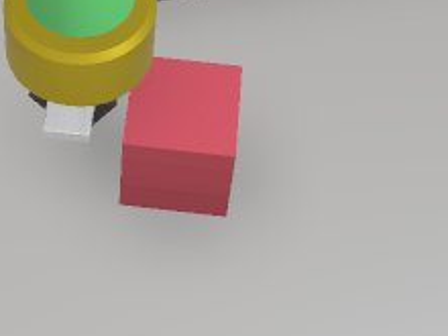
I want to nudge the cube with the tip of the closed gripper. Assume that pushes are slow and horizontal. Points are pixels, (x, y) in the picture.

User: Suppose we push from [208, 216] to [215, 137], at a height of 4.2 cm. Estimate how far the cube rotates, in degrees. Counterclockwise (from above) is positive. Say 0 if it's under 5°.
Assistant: 20
